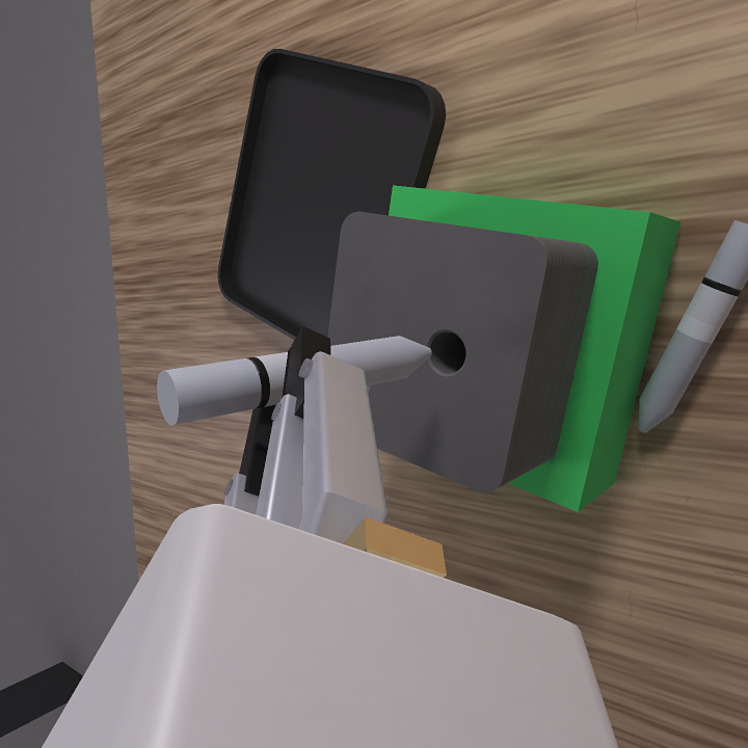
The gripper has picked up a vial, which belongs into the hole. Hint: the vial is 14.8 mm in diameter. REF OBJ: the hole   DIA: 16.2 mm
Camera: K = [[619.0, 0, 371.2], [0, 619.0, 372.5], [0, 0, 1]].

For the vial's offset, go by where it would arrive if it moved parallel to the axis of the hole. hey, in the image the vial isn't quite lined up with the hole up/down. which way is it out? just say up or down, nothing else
up
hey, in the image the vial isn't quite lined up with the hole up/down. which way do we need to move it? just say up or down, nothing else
down
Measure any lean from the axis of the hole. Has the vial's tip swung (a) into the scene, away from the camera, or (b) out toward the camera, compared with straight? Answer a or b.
b
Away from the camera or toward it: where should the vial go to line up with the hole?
Away from it
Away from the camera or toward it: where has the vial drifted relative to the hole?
Toward it
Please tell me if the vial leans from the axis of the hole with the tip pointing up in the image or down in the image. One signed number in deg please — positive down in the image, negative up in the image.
-1
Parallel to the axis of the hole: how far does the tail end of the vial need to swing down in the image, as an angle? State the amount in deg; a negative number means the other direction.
-1
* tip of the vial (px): (428, 352)
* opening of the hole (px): (446, 353)
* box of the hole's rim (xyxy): [428, 331, 464, 374]
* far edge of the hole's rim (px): (428, 355)
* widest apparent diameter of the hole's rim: 42 px
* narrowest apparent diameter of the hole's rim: 36 px
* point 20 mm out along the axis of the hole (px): (416, 358)
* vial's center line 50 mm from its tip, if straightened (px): (335, 366)
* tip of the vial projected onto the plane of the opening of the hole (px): (449, 349)
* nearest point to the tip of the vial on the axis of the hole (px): (425, 356)
